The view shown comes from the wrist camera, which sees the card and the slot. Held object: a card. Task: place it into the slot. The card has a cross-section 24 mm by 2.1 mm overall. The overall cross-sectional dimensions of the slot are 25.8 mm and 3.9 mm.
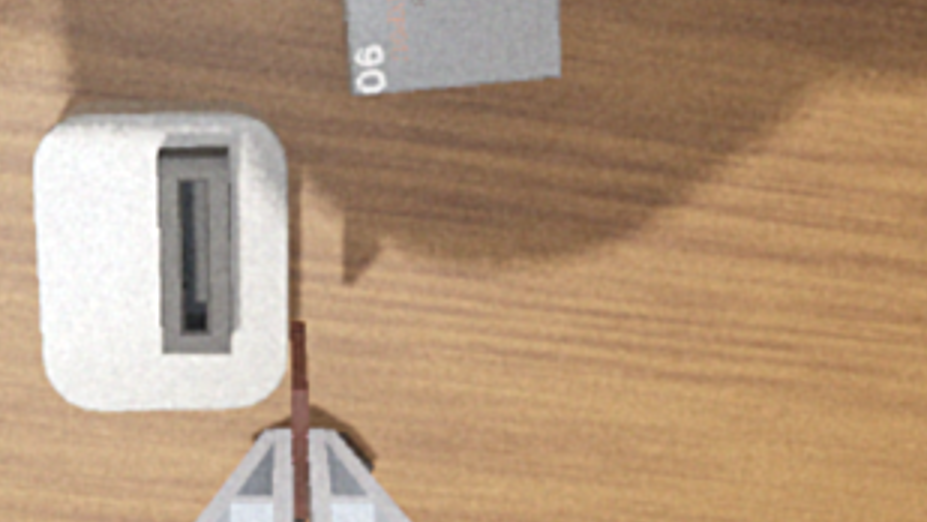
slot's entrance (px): (194, 258)
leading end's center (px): (297, 400)
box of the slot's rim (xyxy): [181, 182, 207, 332]
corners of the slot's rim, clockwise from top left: (181, 182), (204, 182), (207, 332), (184, 332)
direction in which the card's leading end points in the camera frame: [0.00, -0.29, 0.96]
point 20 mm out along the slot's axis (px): (193, 287)
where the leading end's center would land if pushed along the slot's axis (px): (284, 329)
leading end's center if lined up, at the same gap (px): (191, 317)
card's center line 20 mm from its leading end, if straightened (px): (306, 448)
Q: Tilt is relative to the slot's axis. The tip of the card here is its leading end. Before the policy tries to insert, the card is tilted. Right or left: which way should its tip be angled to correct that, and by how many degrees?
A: Left, 3 degrees
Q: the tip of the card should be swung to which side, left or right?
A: left
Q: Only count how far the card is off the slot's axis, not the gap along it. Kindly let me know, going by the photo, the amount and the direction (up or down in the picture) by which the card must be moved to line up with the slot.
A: Up, 12.7 mm
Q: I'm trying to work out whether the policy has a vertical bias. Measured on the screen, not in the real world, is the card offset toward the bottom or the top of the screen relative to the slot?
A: Bottom
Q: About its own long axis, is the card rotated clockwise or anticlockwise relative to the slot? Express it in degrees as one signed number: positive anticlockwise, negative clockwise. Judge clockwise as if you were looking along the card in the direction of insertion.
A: 0
